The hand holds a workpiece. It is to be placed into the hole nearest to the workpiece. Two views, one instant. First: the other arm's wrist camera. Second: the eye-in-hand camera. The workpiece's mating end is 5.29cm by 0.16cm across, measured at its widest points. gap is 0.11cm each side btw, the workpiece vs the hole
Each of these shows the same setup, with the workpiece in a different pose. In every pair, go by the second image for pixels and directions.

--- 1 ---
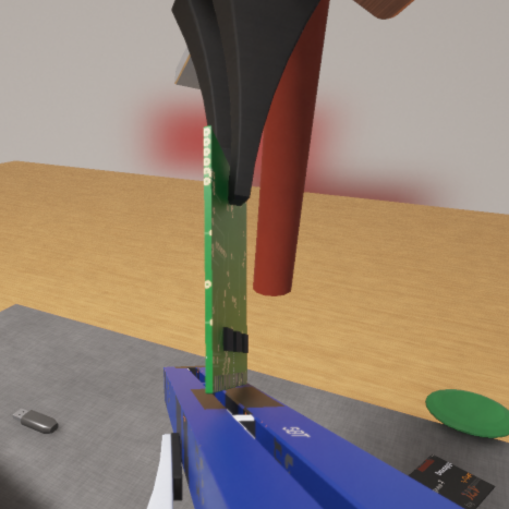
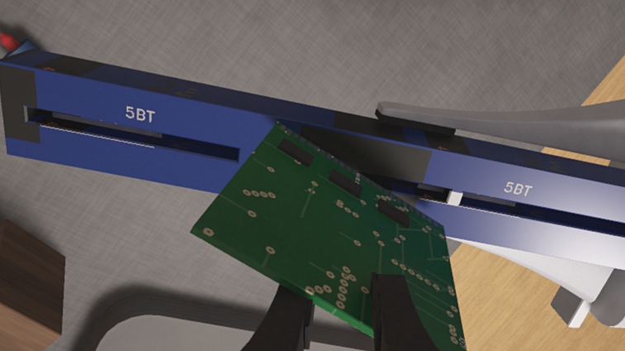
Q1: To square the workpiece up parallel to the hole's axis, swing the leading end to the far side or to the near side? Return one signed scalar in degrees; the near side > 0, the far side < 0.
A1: 2.5
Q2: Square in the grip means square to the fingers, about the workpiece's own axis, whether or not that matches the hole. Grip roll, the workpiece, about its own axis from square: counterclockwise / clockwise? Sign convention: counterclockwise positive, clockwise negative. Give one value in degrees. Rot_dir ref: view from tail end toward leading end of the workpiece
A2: -31.0
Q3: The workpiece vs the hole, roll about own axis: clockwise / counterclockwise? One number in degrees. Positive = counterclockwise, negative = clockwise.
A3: -20.5
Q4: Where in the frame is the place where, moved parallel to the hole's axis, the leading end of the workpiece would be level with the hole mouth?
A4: [361, 173]
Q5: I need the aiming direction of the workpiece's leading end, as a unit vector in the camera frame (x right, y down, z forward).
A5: [0.10, -0.41, 0.90]

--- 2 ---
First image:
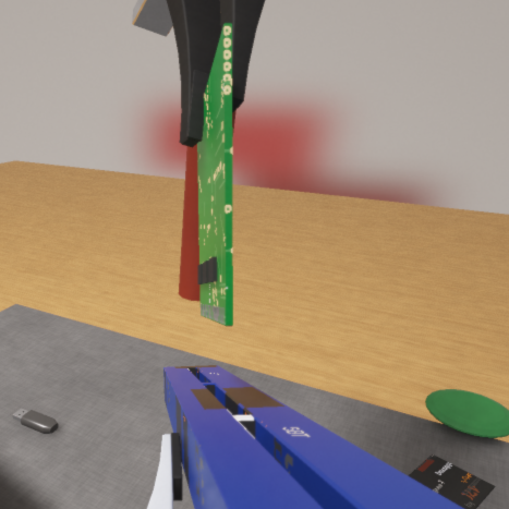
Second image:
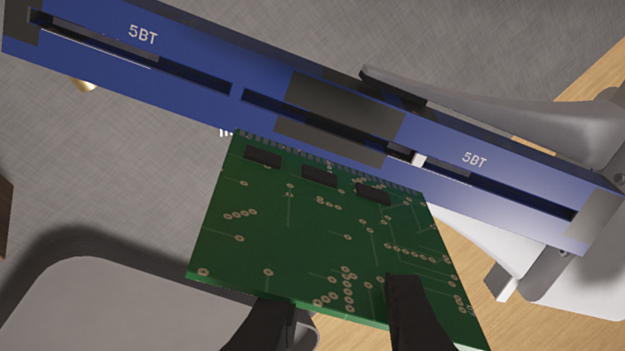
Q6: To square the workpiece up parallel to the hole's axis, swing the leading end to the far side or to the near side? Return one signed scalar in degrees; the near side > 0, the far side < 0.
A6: -1.3
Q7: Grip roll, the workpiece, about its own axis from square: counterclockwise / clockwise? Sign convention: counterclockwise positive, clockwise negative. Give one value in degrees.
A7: -21.4
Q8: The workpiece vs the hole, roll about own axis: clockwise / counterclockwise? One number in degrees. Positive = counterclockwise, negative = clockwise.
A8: -0.9
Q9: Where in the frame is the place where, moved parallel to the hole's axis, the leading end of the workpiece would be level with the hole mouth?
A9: [332, 135]
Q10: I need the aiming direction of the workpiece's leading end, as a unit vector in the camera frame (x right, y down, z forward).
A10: [-0.07, -0.49, 0.87]
